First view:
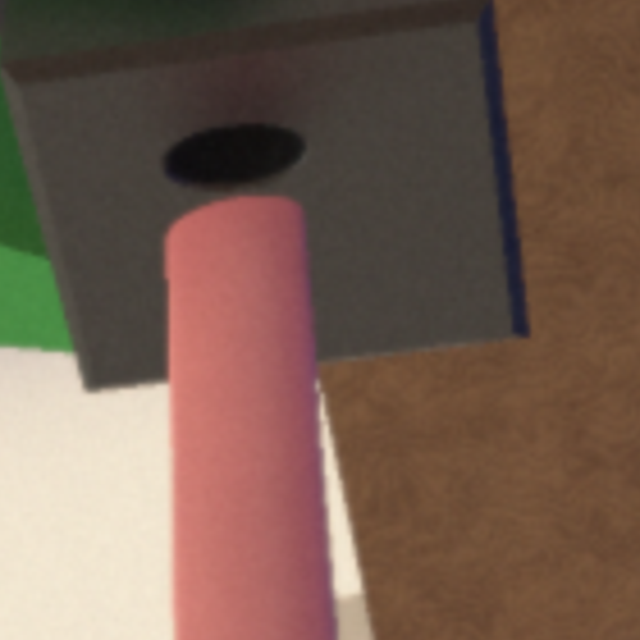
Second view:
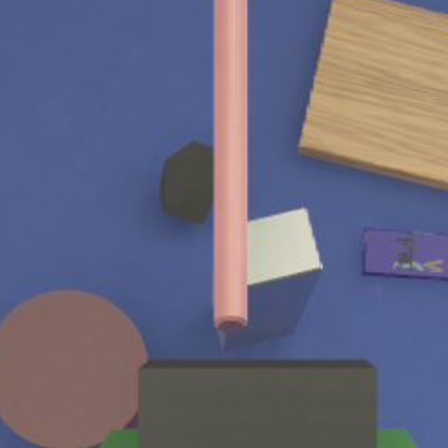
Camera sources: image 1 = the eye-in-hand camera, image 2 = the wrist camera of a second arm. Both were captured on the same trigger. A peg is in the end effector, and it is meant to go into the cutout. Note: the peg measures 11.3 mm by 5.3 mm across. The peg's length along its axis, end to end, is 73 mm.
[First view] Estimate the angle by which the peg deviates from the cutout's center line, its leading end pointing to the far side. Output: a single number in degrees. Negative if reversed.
1

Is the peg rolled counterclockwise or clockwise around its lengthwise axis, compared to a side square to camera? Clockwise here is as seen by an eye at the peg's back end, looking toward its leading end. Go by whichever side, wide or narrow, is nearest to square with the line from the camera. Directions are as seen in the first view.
Counterclockwise

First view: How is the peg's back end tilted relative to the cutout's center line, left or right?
Right

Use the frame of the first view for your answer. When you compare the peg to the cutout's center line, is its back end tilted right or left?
Right

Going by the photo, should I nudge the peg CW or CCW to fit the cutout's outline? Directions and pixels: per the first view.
Nudge it 4° CW.

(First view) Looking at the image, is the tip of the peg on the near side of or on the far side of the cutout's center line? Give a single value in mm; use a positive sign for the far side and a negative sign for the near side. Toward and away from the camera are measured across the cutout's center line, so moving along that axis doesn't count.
1.7

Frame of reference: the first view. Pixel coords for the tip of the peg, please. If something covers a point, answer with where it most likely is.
(235, 222)

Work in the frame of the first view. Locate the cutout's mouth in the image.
(235, 157)

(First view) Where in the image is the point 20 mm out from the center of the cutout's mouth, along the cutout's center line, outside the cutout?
(231, 300)

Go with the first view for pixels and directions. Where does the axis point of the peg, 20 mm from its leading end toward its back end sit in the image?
(242, 371)

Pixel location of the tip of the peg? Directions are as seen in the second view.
(230, 326)

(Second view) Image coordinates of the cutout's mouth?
(220, 370)

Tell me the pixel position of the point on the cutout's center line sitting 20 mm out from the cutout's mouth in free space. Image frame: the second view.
(220, 245)

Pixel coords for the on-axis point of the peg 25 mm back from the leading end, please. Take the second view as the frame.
(230, 171)

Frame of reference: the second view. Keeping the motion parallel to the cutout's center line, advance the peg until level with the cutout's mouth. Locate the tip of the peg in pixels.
(230, 370)

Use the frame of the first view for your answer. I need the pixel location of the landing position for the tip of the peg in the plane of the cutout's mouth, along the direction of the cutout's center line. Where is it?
(236, 174)

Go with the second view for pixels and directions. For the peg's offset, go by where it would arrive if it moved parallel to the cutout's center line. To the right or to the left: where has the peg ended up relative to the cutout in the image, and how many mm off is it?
To the right, 1.6 mm

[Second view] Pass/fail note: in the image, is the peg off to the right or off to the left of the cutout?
Off to the right
